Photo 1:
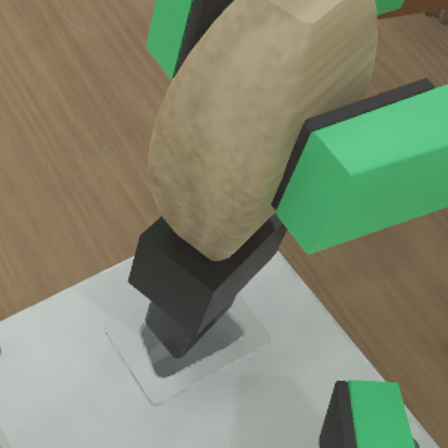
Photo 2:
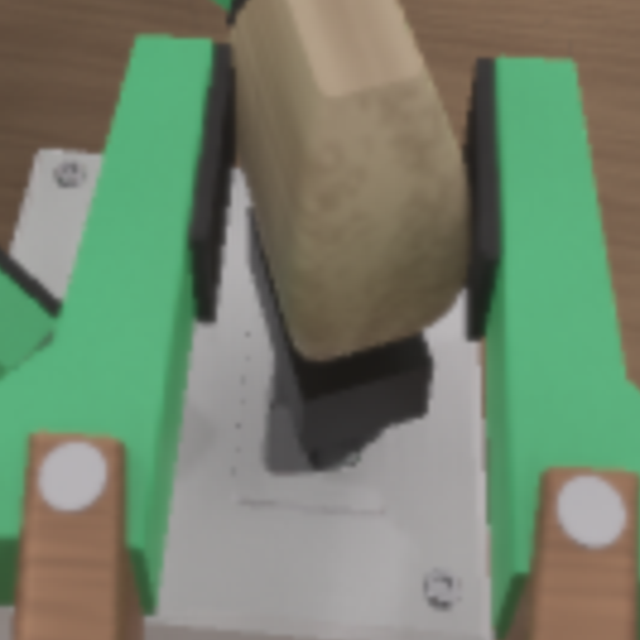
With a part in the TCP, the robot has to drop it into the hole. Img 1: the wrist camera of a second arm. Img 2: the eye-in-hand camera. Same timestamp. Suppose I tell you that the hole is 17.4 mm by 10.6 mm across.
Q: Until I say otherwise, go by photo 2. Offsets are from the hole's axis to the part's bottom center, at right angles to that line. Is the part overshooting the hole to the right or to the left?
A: right
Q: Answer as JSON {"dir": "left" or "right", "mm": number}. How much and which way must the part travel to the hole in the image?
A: {"dir": "left", "mm": 1.7}
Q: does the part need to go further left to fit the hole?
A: yes
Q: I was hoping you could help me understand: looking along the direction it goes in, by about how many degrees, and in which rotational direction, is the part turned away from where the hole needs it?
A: 20° counterclockwise
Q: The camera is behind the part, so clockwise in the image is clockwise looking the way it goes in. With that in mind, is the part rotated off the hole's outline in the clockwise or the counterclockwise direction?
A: It's rotated off in the counterclockwise direction.
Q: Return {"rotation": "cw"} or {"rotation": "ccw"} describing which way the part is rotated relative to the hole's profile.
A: {"rotation": "ccw"}
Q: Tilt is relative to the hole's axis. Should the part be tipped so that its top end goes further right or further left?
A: right
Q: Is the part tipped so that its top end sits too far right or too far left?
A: left
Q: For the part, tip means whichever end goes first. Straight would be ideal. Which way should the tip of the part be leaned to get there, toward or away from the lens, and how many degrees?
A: Toward the lens, 10°
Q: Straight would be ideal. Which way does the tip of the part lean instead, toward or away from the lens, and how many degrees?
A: Away from the lens, 10°
